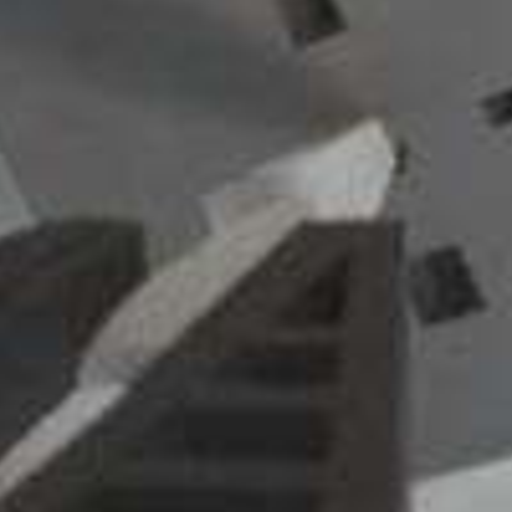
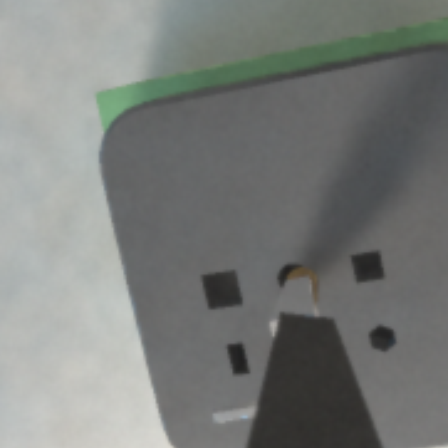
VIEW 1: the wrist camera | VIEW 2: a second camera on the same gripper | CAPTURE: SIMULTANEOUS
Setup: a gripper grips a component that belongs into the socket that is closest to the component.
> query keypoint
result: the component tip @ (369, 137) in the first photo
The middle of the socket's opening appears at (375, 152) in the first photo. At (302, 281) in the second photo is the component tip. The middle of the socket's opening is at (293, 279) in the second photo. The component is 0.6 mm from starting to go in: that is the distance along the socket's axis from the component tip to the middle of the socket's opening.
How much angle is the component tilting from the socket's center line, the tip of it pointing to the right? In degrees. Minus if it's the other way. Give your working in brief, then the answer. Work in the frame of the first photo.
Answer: Tip at (369, 137)
50 mm back along its center line: (157, 329)
If it were straight, that would be at (98, 469)
The difference has a component of 72.7 px to the right
At about 16.25 px/mm, that's 72.7 / 16.25 = 4.5 mm
Its tail end leans asin(4.5 / 50) = 5° that way, so its tip points to the left
Final answer: -5
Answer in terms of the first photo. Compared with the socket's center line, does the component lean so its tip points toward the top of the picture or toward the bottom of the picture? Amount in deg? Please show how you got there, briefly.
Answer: Tip at (369, 137)
50 mm back along its center line: (157, 329)
If it were straight, that would be at (98, 469)
The difference has a component of 141.0 px toward the top of the picture
At about 15.88 px/mm, that's 141.0 / 15.88 = 8.9 mm
Its tail end leans asin(8.9 / 50) = 10° that way, so its tip points toward the bottom of the picture
Final answer: 10° down
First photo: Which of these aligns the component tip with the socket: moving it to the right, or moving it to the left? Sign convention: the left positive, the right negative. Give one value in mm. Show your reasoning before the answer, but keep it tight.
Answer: Tip at (369, 137), socket at (375, 152)
Gap along the axis ≈ 0.6 mm
Pushed straight in, it lands at (372, 134)
Its miss has a component of 2.1 px to the left
Scale that way ≈ 12.34 px/mm
Offset = 2.1 / 12.34 = 0.2 mm
Final answer: -0.2
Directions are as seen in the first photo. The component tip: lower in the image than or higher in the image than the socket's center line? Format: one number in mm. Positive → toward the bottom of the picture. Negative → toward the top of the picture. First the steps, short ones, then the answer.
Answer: Tip at (369, 137), socket at (375, 152)
Gap along the axis ≈ 0.6 mm
Pushed straight in, it lands at (372, 134)
Its miss has a component of 17.7 px toward the top of the picture
Scale that way ≈ 12.08 px/mm
Offset = 17.7 / 12.08 = 1.5 mm
Final answer: -1.5
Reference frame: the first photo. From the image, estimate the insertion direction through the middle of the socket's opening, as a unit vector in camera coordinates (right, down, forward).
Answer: [0.17, -0.42, 0.89]
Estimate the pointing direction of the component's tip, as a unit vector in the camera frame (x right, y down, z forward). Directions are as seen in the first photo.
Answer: [0.08, -0.26, 0.96]
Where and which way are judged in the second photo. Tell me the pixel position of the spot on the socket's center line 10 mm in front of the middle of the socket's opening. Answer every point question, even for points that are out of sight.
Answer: (281, 296)
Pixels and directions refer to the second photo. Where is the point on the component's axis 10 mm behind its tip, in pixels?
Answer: (301, 306)
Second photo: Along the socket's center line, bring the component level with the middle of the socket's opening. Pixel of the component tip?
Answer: (303, 280)
